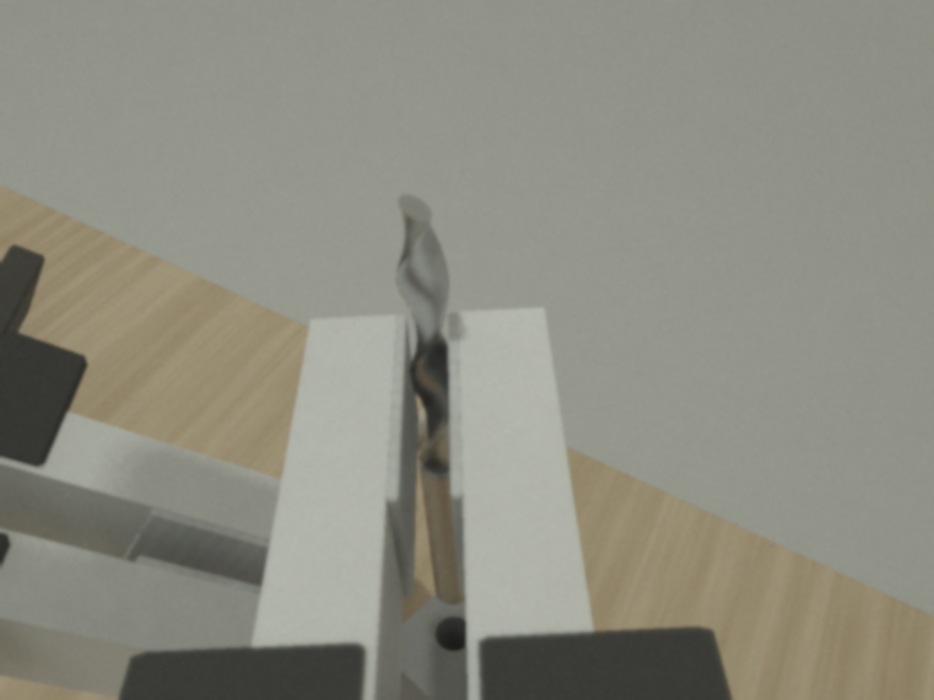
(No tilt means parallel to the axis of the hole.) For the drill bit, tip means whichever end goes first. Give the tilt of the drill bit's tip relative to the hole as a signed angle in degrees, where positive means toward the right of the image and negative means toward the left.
+2.6°

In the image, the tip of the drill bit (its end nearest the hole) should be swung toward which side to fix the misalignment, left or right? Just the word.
left

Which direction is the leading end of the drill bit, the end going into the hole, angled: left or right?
right

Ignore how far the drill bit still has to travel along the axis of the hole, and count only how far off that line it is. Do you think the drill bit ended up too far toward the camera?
Yes

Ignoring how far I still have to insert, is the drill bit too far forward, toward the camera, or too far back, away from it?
It's too far forward.

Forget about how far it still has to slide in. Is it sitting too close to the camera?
Yes
